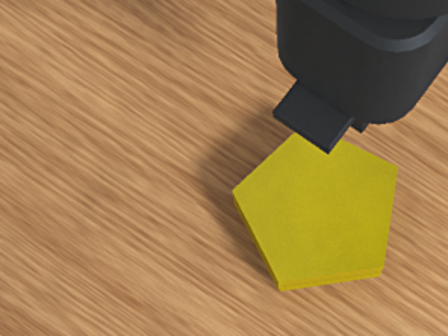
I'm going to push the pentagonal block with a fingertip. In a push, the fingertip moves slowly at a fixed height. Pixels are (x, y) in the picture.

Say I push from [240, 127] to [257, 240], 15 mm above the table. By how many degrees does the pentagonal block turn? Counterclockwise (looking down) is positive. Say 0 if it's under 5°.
35
